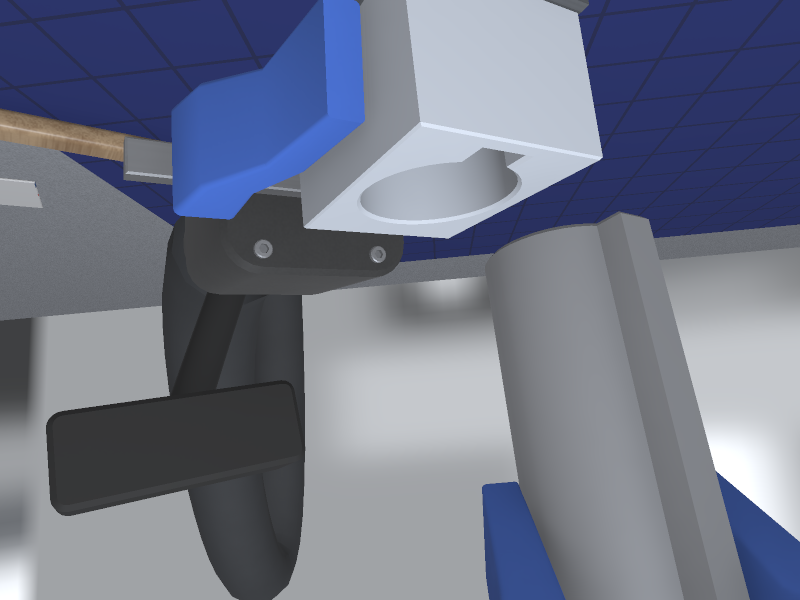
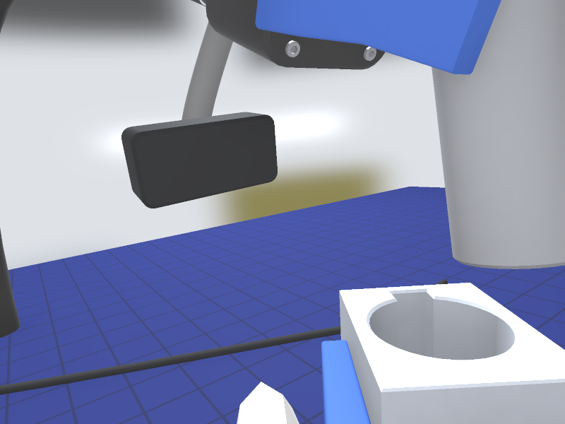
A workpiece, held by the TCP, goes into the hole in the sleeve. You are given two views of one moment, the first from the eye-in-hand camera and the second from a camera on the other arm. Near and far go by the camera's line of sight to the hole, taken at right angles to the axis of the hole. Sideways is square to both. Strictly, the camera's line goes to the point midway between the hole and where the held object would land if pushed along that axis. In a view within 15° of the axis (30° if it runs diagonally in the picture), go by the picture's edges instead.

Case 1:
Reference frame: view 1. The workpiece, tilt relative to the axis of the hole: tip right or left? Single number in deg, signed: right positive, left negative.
-2
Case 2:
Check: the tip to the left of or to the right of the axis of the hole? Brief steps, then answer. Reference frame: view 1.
Tip at (554, 253), hole at (438, 197)
Gap along the axis ≈ 11.9 mm
Pushed straight in, it lands at (545, 195)
Its miss has a component of 106.6 px right
Scale that way ≈ 5.3 px/mm
Offset = 106.6 / 5.3 = 20.1 mm
Final answer: Right
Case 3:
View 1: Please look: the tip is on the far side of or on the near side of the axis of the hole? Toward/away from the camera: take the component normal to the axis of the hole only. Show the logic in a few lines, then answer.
View 1: tip at (554, 253), hole at (438, 197)
View 2: tip at (517, 256), hole at (437, 322)
Let g be the gap along the axis, d the offset away from view 1's camera, and s the offset to the right in view 1
s ≈ 20.1 mm
In view 1 it looks 13.7 mm out along the axis: 0.94 g + 0.34 d - 0.03 s = 13.7
In view 2 it looks 17.0 mm across the axis (right is positive): 0.9 d + 0.43 s = 17.0
Solving: g = 11.9 mm, d = 9.3 mm
Final answer: Far side
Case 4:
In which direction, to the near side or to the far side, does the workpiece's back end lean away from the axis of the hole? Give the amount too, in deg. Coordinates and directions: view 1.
8 degrees to the near side
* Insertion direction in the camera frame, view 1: [-0.10, -0.98, 0.17]
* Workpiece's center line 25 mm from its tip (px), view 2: (506, 149)
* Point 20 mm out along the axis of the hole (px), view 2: (438, 234)
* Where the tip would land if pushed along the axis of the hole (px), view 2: (514, 304)
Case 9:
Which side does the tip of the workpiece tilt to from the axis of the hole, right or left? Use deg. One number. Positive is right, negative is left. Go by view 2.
7
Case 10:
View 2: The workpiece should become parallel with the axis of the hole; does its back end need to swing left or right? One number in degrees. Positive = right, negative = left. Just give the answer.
7
